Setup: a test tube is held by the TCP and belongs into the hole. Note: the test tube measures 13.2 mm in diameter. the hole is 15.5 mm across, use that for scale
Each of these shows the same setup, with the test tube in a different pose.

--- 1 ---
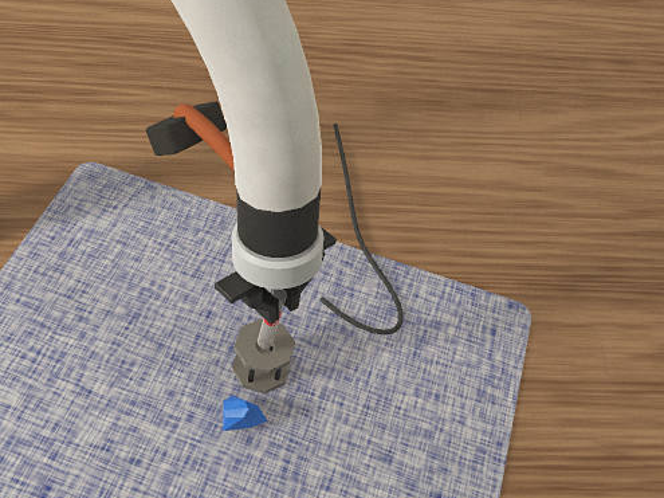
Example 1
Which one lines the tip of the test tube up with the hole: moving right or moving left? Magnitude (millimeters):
Right, 1 mm

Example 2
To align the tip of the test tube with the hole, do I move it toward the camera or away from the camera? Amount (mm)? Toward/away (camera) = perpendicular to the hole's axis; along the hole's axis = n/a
Away, 2 mm

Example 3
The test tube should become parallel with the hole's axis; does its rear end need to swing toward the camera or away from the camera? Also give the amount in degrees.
Away, 2°

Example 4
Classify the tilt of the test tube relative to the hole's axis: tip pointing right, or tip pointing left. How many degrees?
Left, 3°
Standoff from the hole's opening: 6 mm

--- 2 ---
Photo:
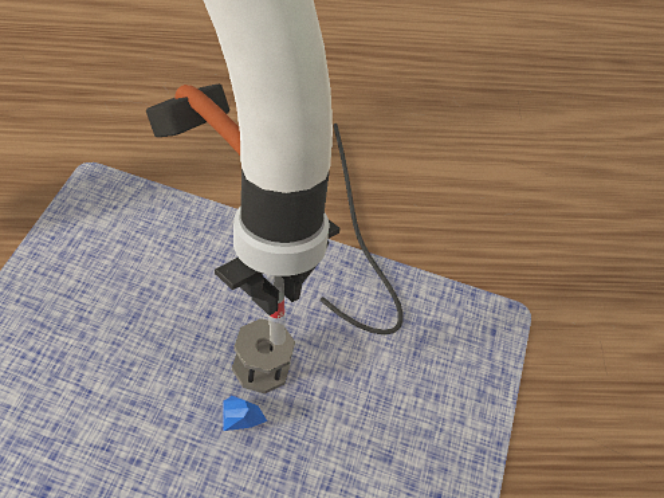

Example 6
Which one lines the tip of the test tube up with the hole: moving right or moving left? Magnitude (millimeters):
Left, 10 mm

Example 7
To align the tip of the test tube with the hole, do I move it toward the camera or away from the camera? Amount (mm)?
Away, 9 mm

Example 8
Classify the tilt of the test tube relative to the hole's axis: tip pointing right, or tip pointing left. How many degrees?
Right, 7°
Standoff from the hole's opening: 28 mm

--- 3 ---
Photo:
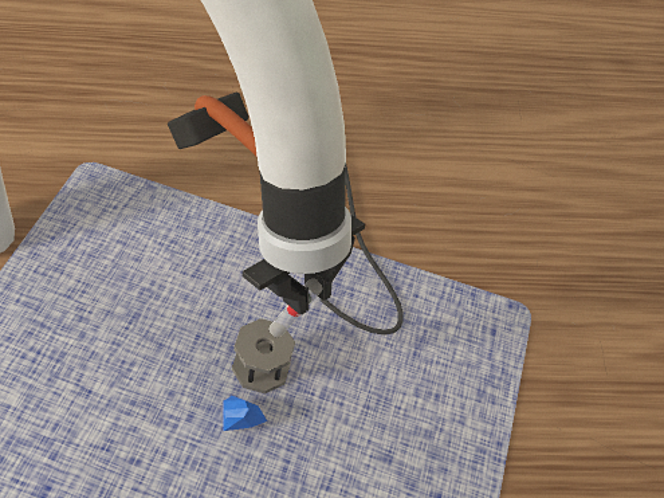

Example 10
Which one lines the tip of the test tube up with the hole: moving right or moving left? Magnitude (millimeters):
Left, 7 mm

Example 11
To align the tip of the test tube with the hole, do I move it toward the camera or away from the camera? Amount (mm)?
Away, 1 mm

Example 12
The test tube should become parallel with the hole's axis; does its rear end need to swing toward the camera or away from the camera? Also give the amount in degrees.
Away, 3°

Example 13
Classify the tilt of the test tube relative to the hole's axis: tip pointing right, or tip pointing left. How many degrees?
Left, 17°
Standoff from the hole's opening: 28 mm

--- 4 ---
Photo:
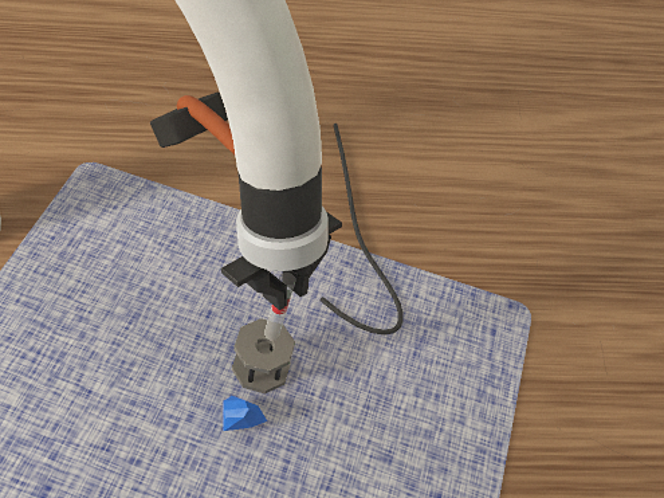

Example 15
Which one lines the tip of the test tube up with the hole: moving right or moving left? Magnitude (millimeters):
Left, 4 mm

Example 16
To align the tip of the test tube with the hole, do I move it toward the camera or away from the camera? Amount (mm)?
Toward, 5 mm

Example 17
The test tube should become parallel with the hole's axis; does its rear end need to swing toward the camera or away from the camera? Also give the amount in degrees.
Toward, 2°

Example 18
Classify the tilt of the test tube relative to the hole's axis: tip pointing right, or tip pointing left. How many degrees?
Left, 4°
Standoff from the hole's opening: 12 mm

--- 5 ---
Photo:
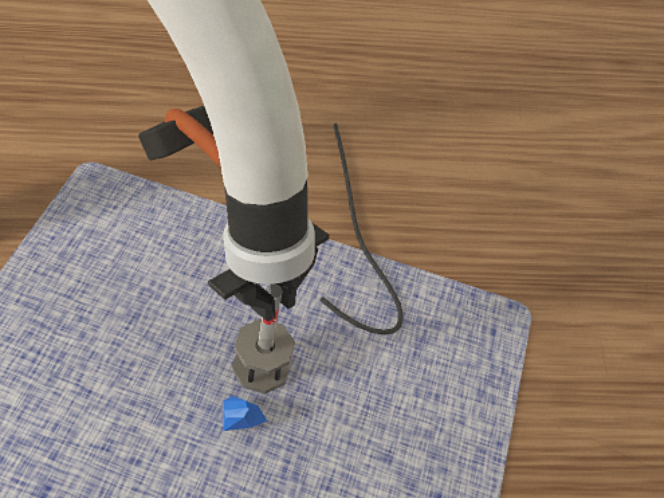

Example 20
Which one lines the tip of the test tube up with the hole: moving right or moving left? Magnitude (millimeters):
0 mm

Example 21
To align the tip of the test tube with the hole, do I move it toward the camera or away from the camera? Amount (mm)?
0 mm

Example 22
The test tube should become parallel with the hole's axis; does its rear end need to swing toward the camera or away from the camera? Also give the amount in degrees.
0°

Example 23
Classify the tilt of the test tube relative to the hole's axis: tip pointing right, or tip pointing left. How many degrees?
0°
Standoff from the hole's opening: 3 mm

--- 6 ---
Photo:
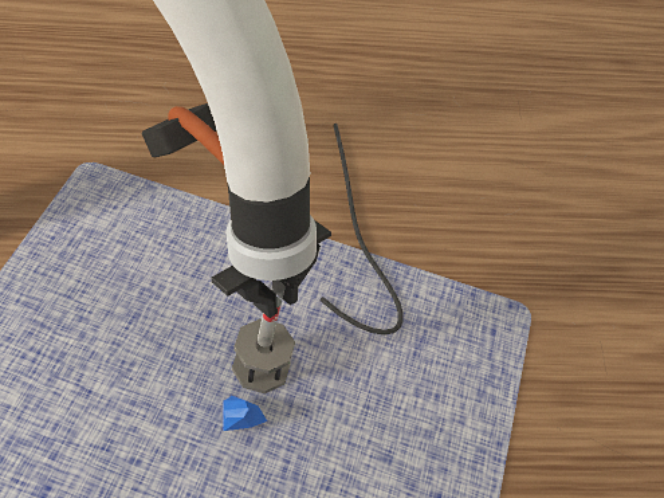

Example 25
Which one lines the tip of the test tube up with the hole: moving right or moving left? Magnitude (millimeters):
Right, 1 mm

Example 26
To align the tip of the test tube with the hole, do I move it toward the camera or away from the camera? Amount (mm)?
Toward, 4 mm

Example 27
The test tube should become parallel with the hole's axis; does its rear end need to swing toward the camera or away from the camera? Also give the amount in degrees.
Toward, 2°

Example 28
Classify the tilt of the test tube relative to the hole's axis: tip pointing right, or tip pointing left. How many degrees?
Left, 2°
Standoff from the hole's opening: 0 mm

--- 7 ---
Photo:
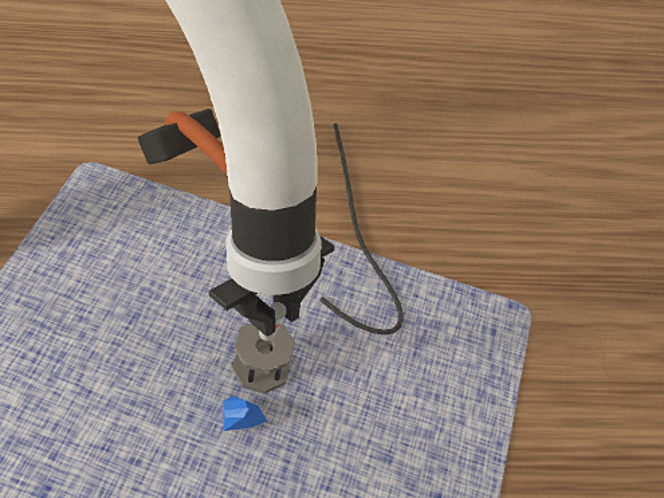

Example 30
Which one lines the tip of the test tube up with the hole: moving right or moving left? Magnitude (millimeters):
0 mm

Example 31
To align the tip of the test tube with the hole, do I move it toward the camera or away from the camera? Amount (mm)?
Away, 3 mm

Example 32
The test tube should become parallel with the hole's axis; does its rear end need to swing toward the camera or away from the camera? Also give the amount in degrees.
Away, 20°

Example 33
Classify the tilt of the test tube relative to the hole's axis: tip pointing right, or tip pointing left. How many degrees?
Left, 4°
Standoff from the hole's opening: 23 mm

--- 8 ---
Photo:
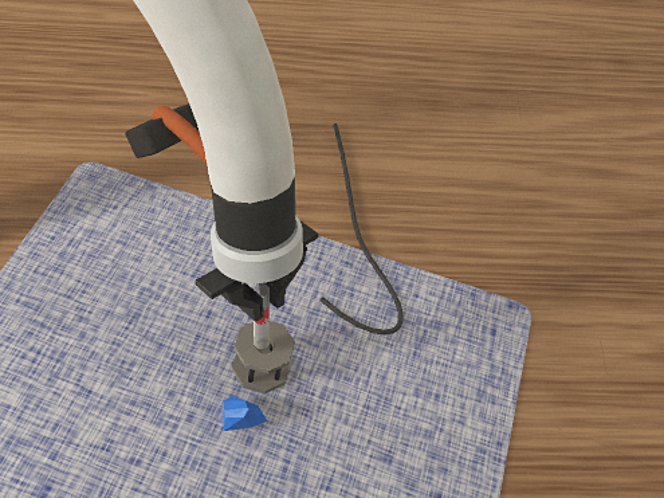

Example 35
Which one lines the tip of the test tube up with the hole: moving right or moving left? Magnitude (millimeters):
Right, 4 mm

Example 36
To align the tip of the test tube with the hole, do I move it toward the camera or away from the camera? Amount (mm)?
Away, 4 mm

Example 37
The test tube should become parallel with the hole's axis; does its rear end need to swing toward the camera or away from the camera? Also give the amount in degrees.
Away, 1°

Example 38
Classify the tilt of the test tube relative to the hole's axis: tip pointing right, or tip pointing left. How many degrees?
Right, 5°
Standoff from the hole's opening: 8 mm
